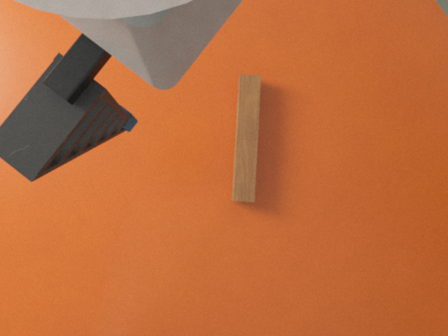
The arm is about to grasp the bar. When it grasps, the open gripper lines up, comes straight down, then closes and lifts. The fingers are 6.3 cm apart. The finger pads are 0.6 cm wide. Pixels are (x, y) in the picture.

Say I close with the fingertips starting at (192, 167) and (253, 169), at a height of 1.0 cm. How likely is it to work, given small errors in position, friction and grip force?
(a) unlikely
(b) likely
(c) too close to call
c
